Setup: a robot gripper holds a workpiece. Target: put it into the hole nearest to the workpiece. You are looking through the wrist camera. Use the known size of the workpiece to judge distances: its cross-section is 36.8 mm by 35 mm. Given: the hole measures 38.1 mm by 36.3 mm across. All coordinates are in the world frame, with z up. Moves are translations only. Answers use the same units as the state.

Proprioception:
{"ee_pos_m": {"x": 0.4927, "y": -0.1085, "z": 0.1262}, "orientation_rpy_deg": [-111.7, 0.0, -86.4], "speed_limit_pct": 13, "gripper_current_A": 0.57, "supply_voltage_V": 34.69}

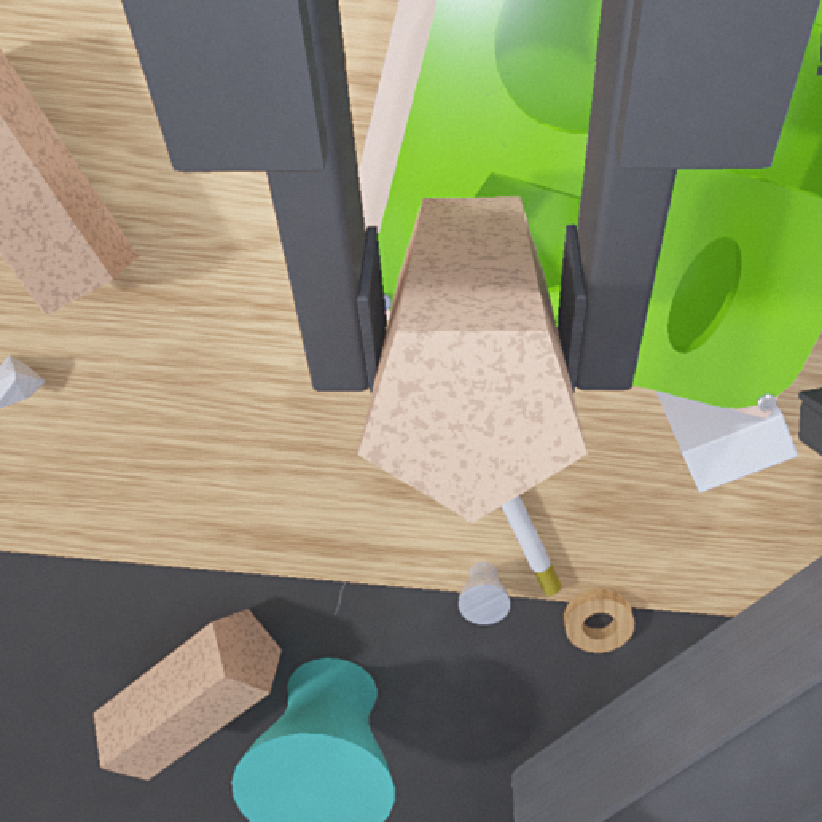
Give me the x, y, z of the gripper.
{"x": 0.4927, "y": -0.1085, "z": 0.1262}

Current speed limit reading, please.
13%
